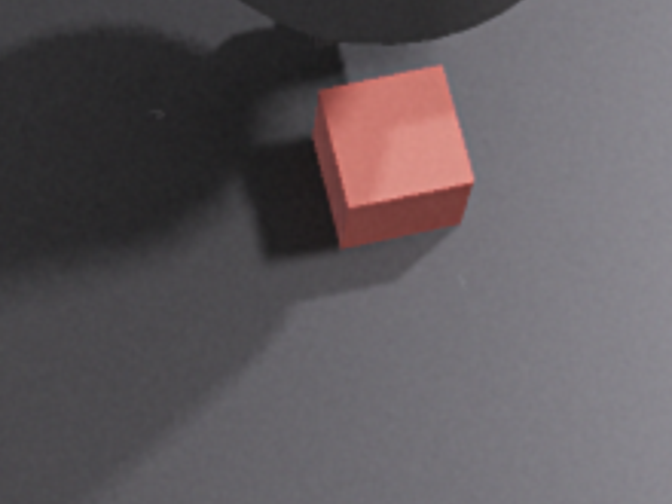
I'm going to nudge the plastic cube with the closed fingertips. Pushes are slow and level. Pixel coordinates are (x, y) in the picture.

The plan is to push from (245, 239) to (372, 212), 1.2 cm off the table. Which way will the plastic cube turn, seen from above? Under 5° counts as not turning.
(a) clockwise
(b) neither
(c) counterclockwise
c
